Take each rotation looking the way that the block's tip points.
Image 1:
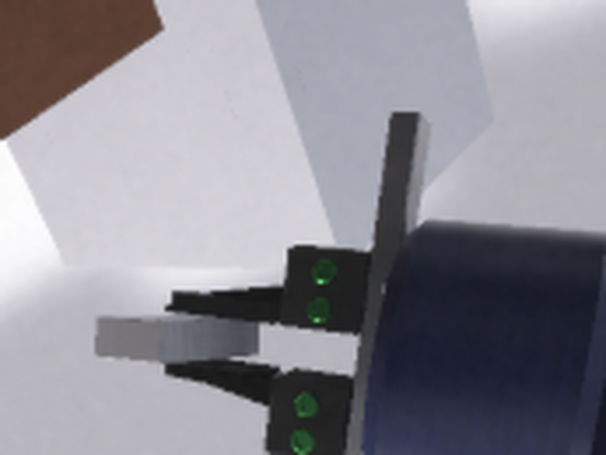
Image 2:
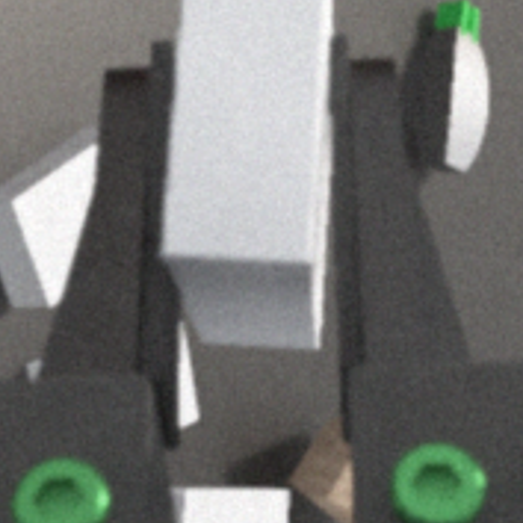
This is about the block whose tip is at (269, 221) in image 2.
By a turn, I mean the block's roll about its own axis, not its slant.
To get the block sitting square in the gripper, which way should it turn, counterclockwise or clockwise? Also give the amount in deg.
counterclockwise, 5 degrees
